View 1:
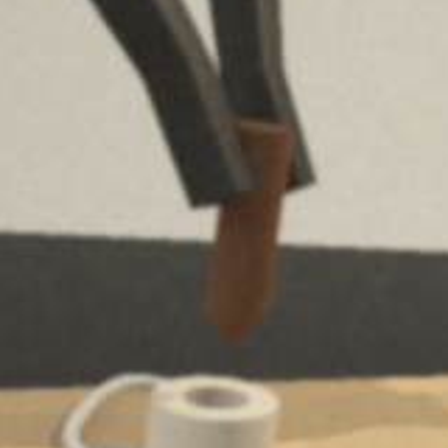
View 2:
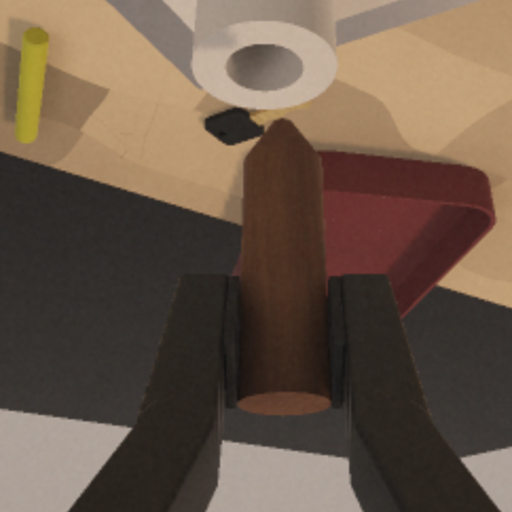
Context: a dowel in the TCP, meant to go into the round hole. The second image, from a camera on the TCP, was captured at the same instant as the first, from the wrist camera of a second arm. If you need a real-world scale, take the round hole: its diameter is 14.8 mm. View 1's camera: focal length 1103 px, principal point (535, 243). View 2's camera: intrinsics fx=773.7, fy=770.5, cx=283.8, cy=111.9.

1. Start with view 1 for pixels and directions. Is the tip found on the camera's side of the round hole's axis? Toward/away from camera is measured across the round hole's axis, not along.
no
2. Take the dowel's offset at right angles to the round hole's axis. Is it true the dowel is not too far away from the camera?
No
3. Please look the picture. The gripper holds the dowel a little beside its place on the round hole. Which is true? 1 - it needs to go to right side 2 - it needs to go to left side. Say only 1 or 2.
2
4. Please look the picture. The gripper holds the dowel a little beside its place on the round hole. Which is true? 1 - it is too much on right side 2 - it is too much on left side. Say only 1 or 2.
1
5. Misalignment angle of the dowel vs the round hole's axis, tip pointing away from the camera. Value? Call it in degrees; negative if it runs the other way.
0
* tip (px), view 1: (232, 341)
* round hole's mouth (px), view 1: (216, 397)
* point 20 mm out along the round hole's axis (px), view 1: (227, 311)
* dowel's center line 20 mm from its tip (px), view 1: (244, 254)
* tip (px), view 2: (282, 124)
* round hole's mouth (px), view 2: (264, 68)
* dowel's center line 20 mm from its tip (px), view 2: (283, 224)
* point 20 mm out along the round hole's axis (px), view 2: (263, 159)
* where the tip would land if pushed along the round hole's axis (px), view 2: (282, 69)
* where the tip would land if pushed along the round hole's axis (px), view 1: (226, 394)
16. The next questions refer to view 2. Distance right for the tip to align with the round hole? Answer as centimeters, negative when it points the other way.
-0.3
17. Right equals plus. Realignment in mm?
-3 mm
